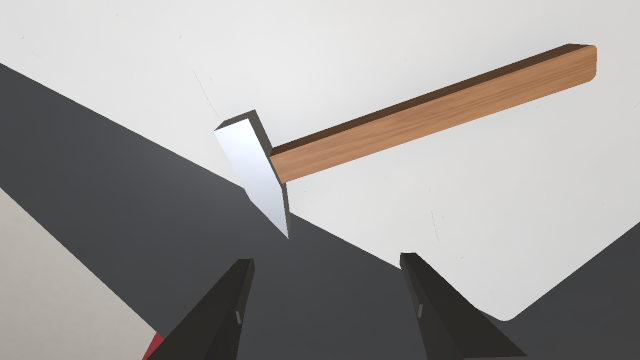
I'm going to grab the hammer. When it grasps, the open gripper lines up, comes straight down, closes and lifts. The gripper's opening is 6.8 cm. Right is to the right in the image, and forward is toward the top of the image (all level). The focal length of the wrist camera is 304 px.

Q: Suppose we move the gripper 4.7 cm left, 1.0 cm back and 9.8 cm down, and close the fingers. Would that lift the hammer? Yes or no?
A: Yes
